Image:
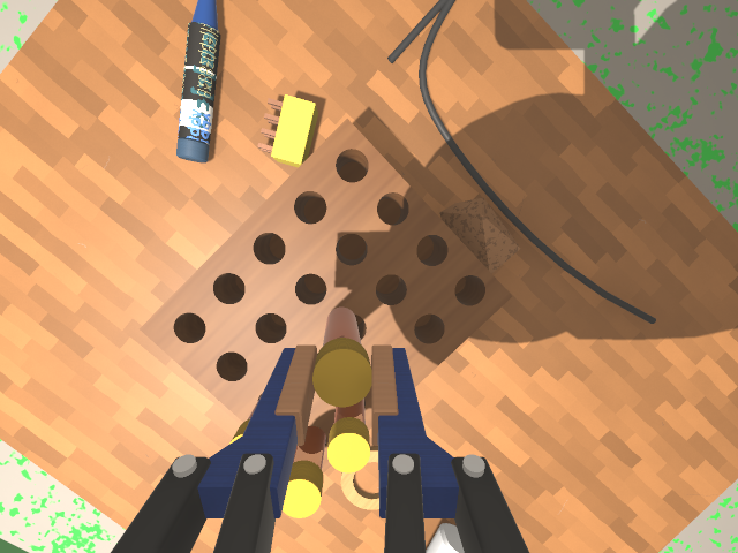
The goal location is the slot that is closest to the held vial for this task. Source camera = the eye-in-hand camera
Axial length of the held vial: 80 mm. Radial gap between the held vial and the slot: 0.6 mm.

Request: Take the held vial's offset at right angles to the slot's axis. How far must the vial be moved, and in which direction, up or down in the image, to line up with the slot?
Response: 4.7 mm down
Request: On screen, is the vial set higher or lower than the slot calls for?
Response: higher
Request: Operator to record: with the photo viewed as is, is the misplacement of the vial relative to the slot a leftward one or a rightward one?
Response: Leftward
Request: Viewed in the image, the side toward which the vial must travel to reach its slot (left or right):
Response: Right
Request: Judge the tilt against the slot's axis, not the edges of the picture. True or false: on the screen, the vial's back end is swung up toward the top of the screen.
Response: True
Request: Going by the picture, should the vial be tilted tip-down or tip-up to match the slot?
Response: tip-up
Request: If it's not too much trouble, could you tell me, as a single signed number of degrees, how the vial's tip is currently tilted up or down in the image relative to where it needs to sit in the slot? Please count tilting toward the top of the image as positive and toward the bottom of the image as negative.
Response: -2°
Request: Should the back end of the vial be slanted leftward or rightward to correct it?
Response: It should be slanted leftward.
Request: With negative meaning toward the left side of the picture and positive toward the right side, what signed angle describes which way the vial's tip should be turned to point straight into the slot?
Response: +3°
